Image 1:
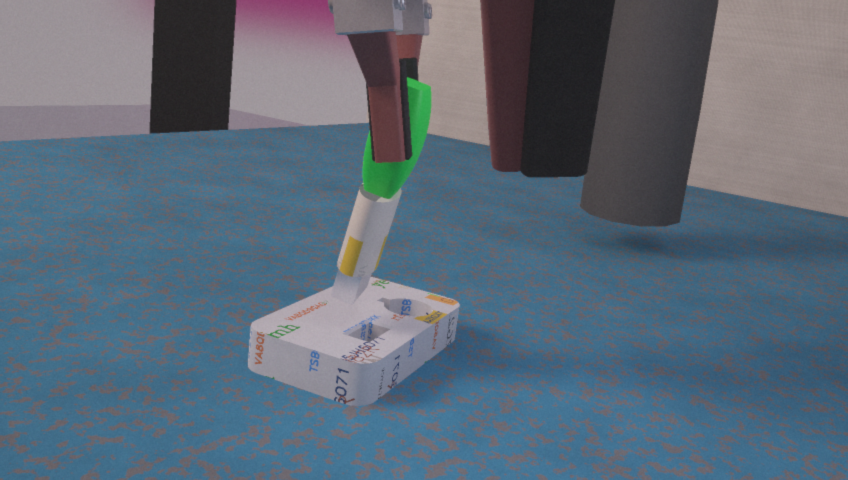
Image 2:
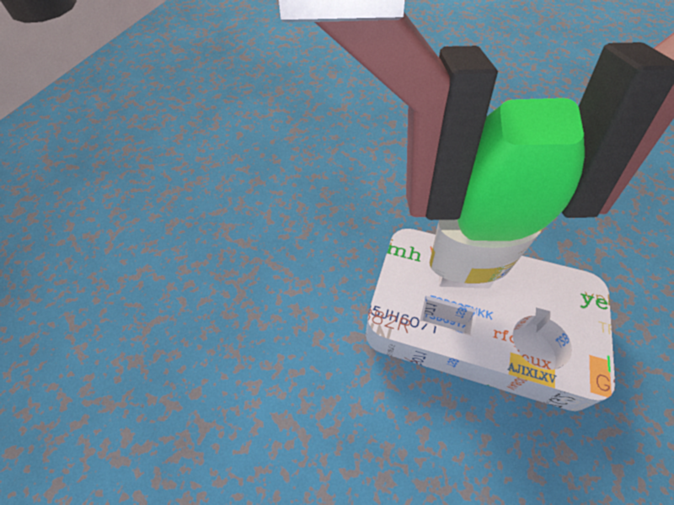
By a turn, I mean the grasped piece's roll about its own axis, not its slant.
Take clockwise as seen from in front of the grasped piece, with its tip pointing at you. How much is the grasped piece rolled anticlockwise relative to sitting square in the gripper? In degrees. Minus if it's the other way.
5

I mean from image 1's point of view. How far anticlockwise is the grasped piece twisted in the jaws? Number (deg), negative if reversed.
-5

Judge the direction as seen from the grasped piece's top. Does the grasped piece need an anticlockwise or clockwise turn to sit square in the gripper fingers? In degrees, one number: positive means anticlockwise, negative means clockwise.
5
